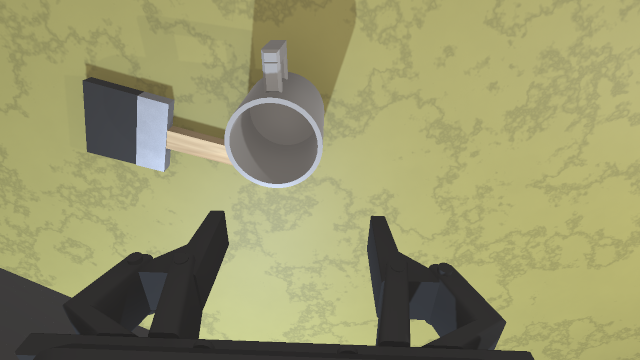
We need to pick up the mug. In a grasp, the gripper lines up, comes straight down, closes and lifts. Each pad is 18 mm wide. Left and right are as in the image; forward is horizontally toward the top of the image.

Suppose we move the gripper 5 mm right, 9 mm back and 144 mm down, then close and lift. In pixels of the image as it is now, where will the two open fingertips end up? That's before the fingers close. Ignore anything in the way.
[281, 124] and [356, 126]

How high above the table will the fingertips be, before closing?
39 mm

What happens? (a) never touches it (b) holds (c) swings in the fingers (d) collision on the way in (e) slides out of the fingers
b

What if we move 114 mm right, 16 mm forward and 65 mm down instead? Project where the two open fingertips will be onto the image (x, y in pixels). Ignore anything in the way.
[460, 134] and [567, 138]

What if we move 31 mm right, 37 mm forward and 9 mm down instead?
[299, 137] and [453, 142]
